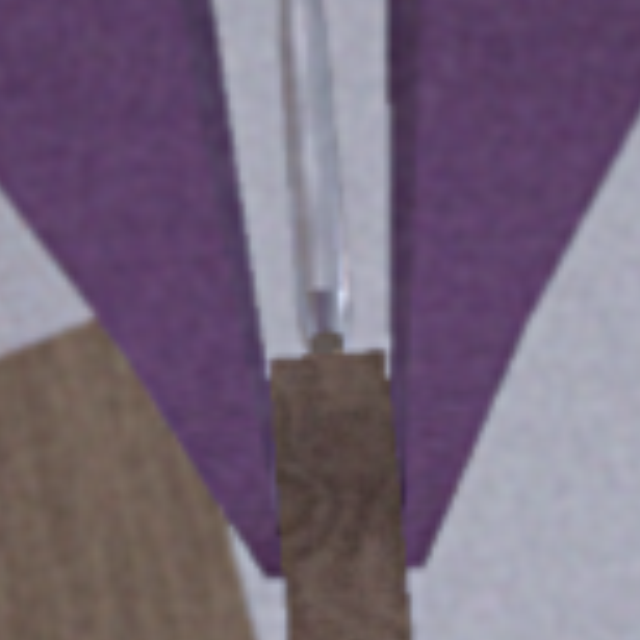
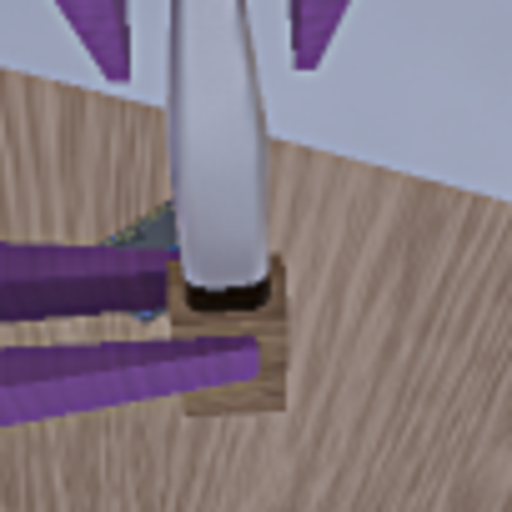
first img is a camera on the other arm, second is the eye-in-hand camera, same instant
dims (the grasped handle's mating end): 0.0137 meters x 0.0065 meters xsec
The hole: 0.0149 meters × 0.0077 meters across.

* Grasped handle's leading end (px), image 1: (327, 349)
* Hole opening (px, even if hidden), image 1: (331, 395)
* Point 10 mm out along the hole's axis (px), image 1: (325, 321)
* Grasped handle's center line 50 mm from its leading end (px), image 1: (302, 33)
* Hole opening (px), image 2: (227, 290)
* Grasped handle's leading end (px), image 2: (226, 276)
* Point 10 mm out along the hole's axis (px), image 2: (225, 266)
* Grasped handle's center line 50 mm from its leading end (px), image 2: (216, 124)
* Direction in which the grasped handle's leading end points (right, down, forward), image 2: [0.03, 0.38, 0.92]
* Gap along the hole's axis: 6.1 mm
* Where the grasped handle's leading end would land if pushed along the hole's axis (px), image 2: (227, 290)
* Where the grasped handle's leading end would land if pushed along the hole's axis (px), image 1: (331, 395)
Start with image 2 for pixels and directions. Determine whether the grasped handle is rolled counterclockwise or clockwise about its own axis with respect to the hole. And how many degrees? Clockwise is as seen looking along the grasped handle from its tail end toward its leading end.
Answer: 0°
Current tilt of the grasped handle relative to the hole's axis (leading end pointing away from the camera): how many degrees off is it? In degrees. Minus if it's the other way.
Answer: 0
